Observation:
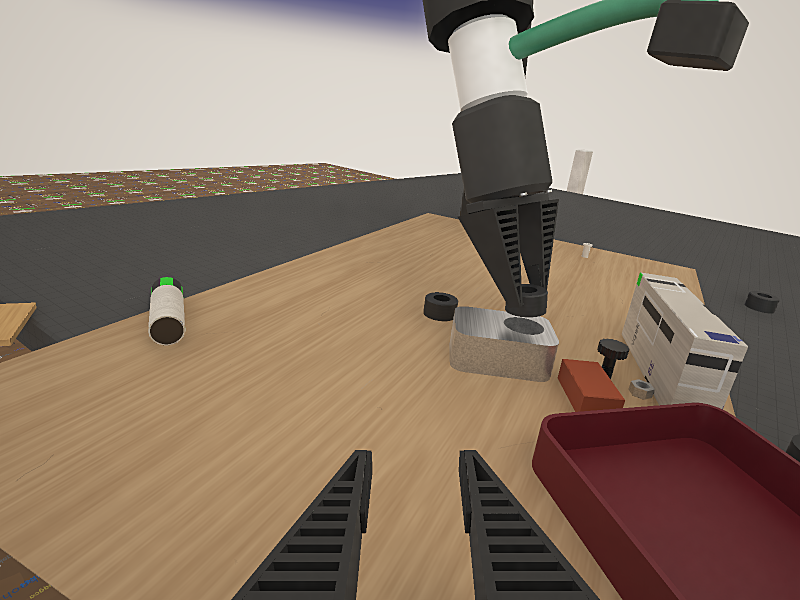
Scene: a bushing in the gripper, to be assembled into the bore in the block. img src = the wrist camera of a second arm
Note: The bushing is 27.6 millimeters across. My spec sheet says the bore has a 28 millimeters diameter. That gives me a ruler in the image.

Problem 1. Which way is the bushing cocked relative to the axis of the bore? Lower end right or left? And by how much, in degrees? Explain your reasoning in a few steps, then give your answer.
Lower end at (525, 310)
10 mm back along its center line: (526, 296)
If it were straight, that would be at (528, 296)
The difference has a component of 2.1 px left
At about 1.52 px/mm, that's 2.1 / 1.52 = 1.4 mm
Its top leans asin(1.4 / 10) = 8° that way, so its lower end points right
So: right, 8 deg
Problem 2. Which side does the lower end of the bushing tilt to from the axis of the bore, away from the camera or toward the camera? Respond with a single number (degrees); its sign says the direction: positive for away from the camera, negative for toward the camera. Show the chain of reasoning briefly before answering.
Lower end at (525, 310)
10 mm back along its center line: (526, 296)
If it were straight, that would be at (528, 296)
The difference has a component of 0.1 px away from the camera
At about 0.49 px/mm, that's 0.1 / 0.49 = 0.2 mm
Its top leans asin(0.2 / 10) = 1° that way, so its lower end points toward the camera
So: -1
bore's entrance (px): (523, 325)
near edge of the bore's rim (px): (522, 333)
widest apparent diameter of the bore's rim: 41 px
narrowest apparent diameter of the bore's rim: 15 px
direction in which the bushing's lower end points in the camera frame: [0.02, 0.95, 0.32]
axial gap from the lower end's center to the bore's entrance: 11.9 mm
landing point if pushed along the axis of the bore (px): (522, 325)
